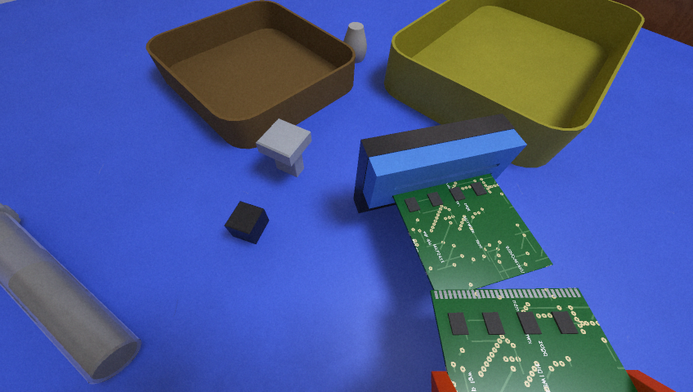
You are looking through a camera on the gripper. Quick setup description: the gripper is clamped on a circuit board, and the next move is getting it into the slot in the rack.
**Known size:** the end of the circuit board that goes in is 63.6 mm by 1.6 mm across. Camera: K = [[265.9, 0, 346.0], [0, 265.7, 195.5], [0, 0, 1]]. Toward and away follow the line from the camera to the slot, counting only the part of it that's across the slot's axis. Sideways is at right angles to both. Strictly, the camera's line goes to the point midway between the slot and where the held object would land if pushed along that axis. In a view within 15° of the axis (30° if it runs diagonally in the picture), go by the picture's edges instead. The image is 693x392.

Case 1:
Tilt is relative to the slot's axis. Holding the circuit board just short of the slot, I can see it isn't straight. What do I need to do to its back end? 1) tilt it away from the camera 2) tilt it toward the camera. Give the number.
1

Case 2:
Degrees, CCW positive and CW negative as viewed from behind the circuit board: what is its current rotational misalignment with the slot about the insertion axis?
3°

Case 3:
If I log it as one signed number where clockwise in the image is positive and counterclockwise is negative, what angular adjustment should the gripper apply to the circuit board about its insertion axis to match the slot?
3°

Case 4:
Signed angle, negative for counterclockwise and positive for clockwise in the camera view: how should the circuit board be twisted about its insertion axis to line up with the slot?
3°

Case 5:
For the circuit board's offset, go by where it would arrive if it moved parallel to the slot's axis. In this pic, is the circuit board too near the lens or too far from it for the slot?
Too near

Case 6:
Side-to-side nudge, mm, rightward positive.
4.6 mm

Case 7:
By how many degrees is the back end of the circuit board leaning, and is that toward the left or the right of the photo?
8°, toward the left.
